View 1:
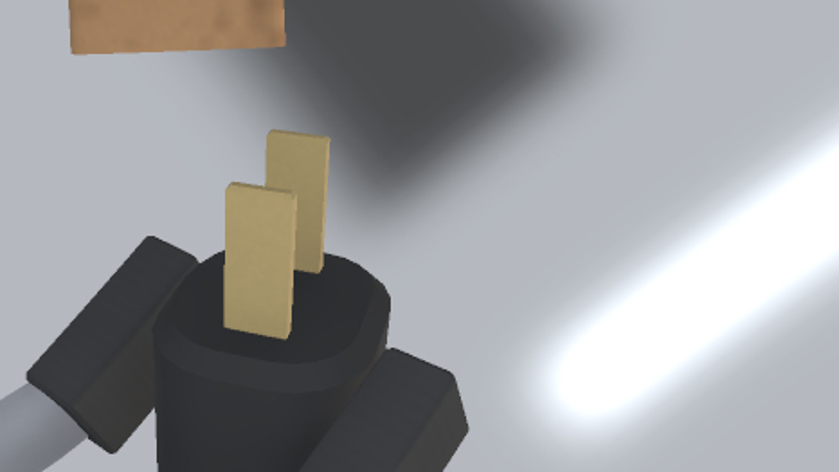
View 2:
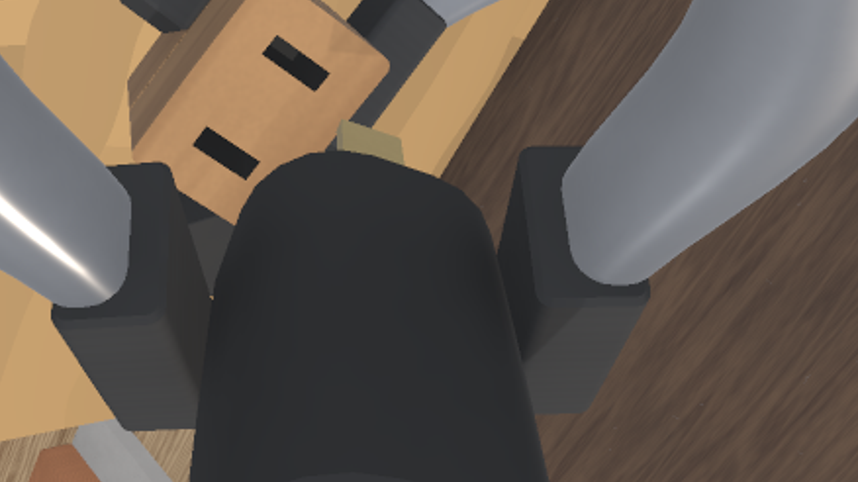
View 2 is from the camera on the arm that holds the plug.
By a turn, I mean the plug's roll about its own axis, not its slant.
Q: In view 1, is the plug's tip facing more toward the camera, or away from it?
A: Toward

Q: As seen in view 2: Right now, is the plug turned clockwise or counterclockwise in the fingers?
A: Clockwise
